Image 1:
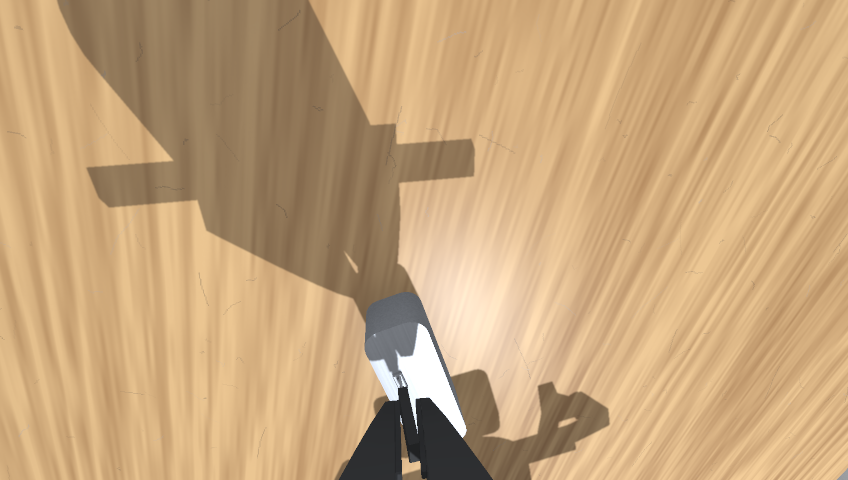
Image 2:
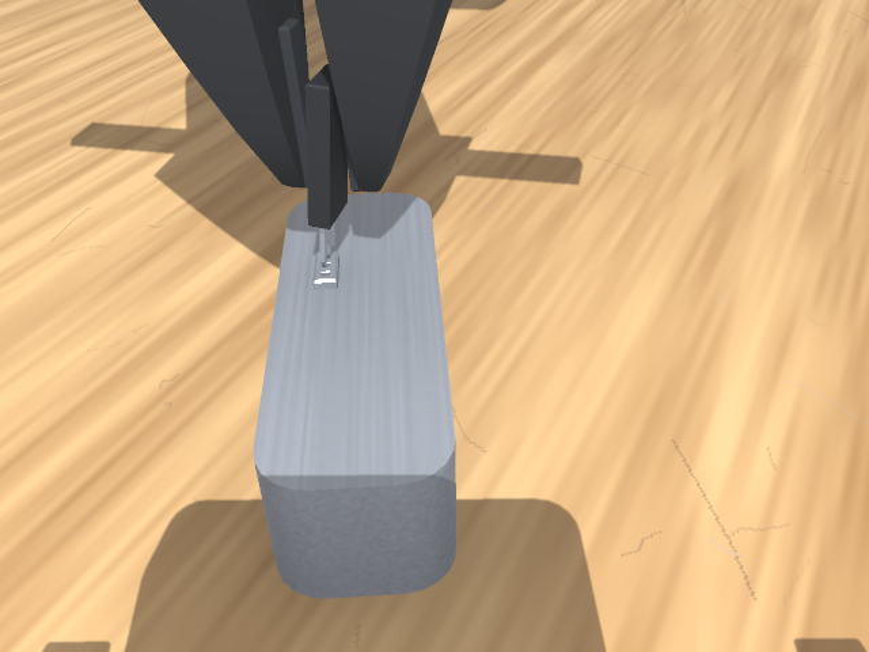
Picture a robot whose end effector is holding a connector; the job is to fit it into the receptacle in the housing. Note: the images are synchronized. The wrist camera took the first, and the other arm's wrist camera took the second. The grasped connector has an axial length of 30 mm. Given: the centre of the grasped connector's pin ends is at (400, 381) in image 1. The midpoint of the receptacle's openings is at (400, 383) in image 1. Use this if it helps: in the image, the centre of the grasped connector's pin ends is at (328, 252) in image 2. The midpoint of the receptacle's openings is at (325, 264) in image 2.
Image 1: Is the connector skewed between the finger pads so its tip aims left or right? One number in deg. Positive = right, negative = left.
-7
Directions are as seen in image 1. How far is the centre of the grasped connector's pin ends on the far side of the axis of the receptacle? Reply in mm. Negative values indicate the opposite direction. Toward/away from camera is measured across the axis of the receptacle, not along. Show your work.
Image 1: tip at (400, 381), receptacle at (400, 383)
Image 2: tip at (328, 252), receptacle at (325, 264)
Let g be the gap along the axis, d the offset away from image 1's camera, and s the offset to the right in image 1
s ≈ -0.1 mm
In image 1 it looks -0.5 mm out along the axis: 0.72 g + 0.69 d = -0.5
In image 2 it looks 1.9 mm out along the axis: 0.84 g - 0.51 d - 0.2 s = 1.9
Solving: g = 1.1 mm, d = -1.9 mm
Answer: -1.9
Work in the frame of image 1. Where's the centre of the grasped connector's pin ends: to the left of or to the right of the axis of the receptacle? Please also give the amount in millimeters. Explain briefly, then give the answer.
Tip at (400, 381), receptacle at (400, 383)
Gap along the axis ≈ 1.1 mm
Pushed straight in, it lands at (399, 379)
Its miss has a component of 0.3 px left
Scale that way ≈ 2.5 px/mm
Offset = 0.3 / 2.5 = 0.1 mm
Answer: left, 0.1 mm
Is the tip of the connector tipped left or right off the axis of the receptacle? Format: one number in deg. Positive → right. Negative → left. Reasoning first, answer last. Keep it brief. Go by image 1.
Tip at (400, 381)
20 mm back along its center line: (409, 425)
If it were straight, that would be at (404, 427)
The difference has a component of 5.2 px right
At about 2.95 px/mm, that's 5.2 / 2.95 = 1.8 mm
Its rear end leans asin(1.8 / 20) = 5° that way, so its tip points left
Answer: -5
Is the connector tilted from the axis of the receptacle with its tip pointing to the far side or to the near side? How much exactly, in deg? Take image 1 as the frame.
far side, 1°
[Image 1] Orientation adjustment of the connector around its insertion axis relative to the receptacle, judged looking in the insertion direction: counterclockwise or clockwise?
counterclockwise
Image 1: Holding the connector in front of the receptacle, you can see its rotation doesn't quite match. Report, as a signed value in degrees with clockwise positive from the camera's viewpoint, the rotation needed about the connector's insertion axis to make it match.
-17 degrees
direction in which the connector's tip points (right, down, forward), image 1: [-0.21, -0.33, 0.92]
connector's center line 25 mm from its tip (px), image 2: (327, 106)
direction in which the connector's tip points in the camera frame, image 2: [-0.07, 0.79, 0.60]
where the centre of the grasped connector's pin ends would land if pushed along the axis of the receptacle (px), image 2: (329, 258)
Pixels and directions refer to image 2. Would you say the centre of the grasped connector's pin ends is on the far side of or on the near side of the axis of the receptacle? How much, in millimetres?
far side, 1.8 mm
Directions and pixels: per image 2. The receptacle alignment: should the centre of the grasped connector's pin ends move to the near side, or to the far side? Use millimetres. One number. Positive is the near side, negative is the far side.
1.8
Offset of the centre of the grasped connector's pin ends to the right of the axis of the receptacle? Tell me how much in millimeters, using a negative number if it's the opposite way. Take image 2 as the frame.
0.6
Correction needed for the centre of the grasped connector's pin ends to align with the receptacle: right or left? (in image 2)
left
